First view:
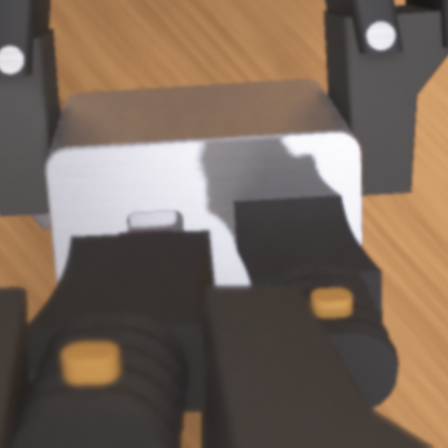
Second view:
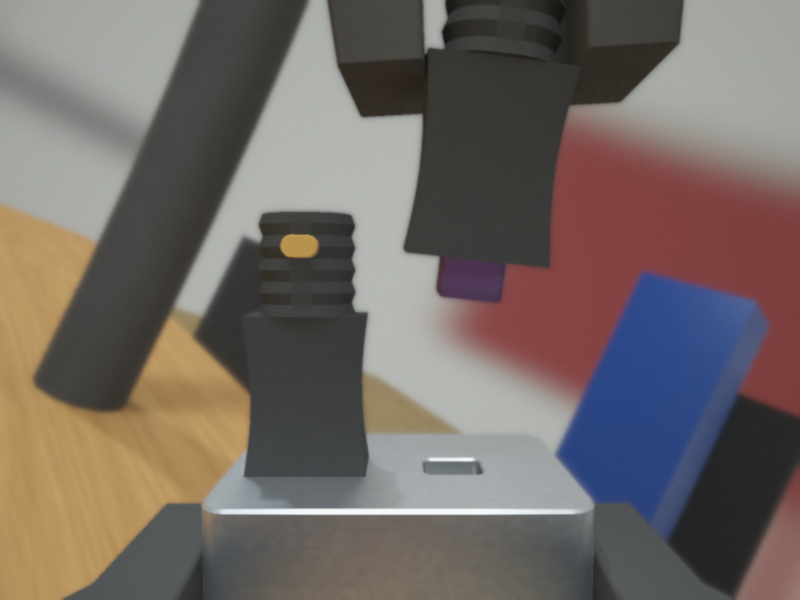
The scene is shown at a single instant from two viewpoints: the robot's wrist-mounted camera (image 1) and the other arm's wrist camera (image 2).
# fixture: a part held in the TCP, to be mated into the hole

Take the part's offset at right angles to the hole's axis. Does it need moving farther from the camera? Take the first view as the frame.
Yes.
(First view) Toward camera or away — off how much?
11.1 mm toward the camera.
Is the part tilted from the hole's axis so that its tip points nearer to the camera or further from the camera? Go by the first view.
further
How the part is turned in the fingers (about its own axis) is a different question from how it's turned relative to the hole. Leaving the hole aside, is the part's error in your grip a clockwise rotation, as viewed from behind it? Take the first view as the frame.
No
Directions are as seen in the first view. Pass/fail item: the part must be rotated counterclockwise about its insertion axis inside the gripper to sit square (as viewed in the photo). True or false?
False
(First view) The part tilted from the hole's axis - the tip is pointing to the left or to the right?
right
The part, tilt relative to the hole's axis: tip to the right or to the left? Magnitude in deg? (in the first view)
6 deg right
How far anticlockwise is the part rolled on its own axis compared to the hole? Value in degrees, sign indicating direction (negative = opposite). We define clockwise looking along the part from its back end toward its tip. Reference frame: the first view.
2
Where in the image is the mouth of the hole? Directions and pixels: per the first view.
[155, 230]
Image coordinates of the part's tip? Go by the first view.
[147, 250]
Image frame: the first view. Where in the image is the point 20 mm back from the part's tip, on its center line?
[127, 325]
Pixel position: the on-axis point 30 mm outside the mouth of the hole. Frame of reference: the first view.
[158, 340]
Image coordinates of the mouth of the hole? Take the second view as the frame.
[452, 466]
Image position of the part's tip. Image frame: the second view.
[467, 297]
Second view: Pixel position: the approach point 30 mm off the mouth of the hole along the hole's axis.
[453, 271]
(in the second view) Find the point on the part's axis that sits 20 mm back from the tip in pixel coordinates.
[487, 139]
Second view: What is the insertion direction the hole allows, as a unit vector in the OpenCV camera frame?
[0.00, 1.00, 0.06]
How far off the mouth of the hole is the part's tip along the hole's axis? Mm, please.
26.7 mm
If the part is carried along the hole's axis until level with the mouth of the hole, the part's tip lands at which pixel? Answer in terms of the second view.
[465, 496]
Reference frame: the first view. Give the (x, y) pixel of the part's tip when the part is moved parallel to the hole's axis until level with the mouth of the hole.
[147, 168]
